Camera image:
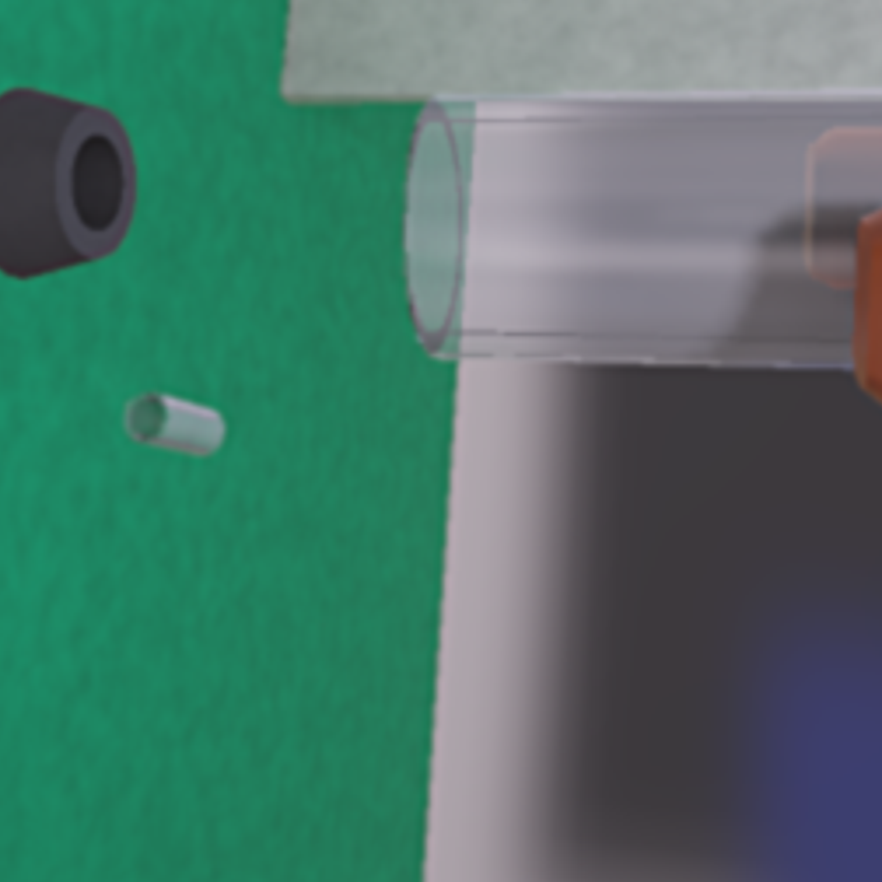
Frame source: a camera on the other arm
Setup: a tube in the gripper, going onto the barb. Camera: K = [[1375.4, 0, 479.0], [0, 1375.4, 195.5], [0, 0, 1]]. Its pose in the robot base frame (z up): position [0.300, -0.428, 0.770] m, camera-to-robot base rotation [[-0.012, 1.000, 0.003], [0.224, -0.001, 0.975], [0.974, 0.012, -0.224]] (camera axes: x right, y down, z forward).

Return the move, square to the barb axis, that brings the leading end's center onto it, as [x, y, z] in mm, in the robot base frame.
[-3.0, -0.8, -0.1]

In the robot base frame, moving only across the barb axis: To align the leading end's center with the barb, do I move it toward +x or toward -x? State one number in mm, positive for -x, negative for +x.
3.0

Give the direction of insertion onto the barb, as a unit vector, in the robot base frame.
[0.01, 0.05, -1.00]

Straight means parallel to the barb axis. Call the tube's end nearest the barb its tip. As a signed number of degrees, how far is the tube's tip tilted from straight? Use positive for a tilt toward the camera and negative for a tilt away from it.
+3.9°

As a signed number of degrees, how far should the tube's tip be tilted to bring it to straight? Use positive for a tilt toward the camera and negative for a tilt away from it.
-3.9°

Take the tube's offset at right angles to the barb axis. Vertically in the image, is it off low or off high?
Low

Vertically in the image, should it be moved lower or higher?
Higher
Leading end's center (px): (435, 226)
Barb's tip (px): (98, 182)
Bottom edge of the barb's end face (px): (98, 259)
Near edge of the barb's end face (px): (55, 181)
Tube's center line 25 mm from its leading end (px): (814, 228)
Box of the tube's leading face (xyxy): [402, 95, 463, 357]
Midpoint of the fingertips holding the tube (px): (831, 250)
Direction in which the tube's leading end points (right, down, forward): [-0.98, 0.00, 0.20]
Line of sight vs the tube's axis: 76.5°
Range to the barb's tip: 10.3 cm

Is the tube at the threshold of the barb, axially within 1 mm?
No
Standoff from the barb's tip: 25.2 mm
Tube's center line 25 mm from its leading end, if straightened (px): (814, 228)
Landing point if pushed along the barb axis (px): (104, 224)
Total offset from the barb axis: 3.1 mm
